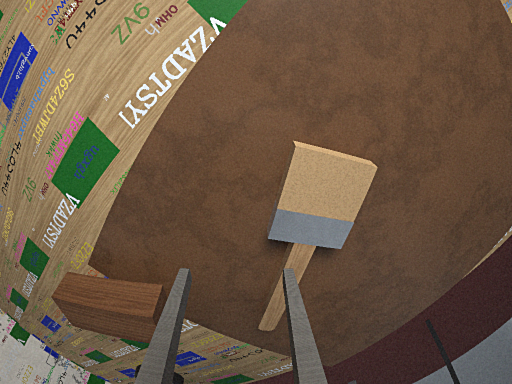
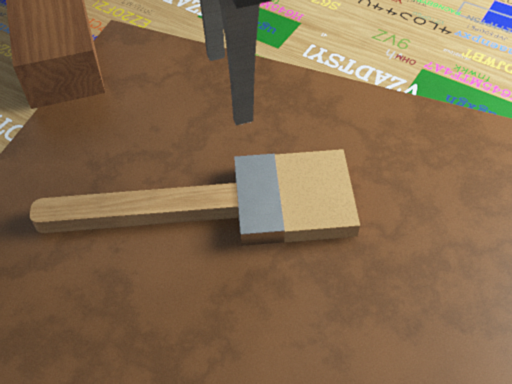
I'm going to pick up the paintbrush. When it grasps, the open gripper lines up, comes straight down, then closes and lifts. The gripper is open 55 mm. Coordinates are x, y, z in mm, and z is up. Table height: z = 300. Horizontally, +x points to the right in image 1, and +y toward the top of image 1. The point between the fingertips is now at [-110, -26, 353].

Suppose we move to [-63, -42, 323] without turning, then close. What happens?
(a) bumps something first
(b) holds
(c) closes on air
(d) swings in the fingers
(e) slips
c
